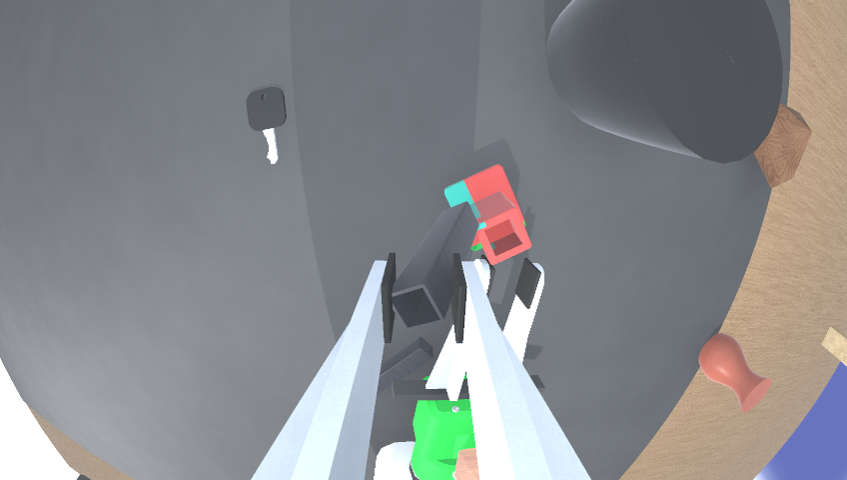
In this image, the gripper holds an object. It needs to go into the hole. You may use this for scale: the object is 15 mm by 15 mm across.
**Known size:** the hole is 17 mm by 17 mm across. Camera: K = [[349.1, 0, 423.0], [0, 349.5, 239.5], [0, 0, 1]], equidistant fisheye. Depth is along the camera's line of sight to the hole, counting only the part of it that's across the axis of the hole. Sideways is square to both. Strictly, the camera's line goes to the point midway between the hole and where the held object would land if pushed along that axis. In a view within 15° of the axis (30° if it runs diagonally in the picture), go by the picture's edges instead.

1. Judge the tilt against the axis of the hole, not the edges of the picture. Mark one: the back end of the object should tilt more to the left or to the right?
right
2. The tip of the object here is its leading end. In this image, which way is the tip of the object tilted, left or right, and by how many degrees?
Right, 16 degrees
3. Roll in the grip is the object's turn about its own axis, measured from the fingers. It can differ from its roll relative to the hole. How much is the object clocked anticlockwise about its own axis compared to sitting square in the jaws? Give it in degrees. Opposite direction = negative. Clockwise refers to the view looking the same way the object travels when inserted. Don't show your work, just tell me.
28
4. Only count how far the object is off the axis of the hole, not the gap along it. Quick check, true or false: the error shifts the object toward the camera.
True
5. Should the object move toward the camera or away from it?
away
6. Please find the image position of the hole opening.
(503, 237)
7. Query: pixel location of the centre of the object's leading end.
(460, 218)
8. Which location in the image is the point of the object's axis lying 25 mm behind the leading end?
(450, 238)
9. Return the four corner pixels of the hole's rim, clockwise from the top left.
(484, 230), (512, 217), (523, 243), (495, 256)
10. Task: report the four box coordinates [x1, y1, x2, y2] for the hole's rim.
[484, 217, 523, 256]
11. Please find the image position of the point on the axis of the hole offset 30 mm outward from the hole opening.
(517, 258)
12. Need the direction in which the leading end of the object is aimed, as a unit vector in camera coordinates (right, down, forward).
[0.28, -0.41, 0.87]
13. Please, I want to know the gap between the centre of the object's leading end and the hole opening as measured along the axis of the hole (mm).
5 mm
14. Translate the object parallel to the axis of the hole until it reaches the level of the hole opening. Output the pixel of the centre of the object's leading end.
(459, 216)
